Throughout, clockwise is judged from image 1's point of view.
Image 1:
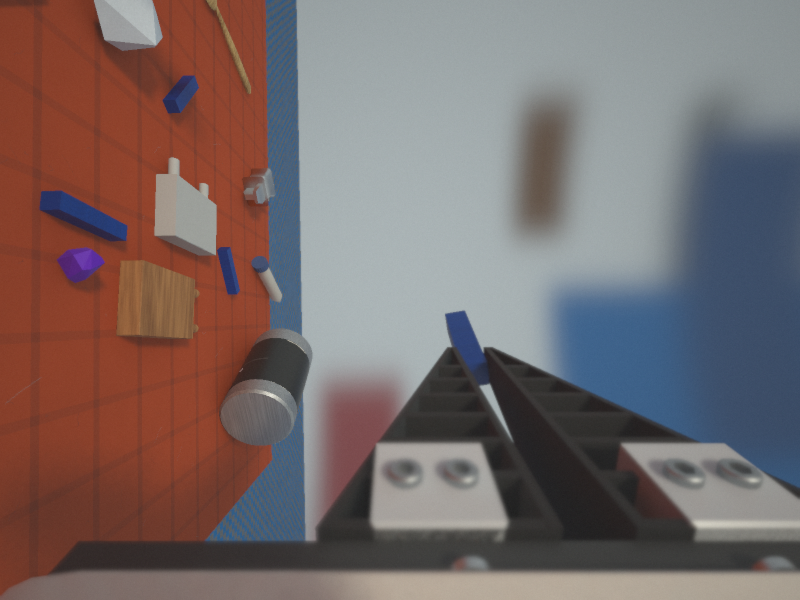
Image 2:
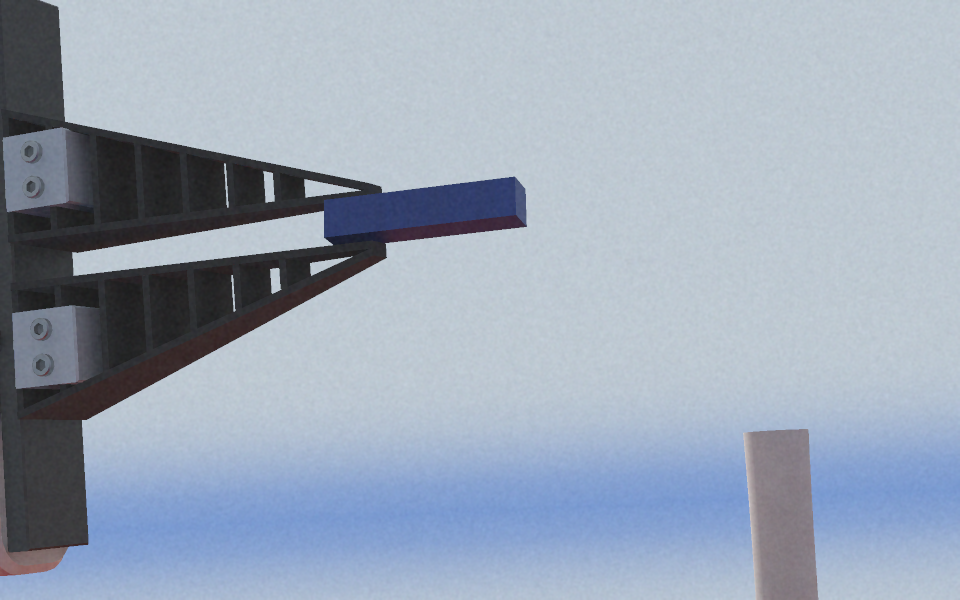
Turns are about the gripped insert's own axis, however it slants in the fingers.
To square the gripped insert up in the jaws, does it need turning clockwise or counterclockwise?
clockwise
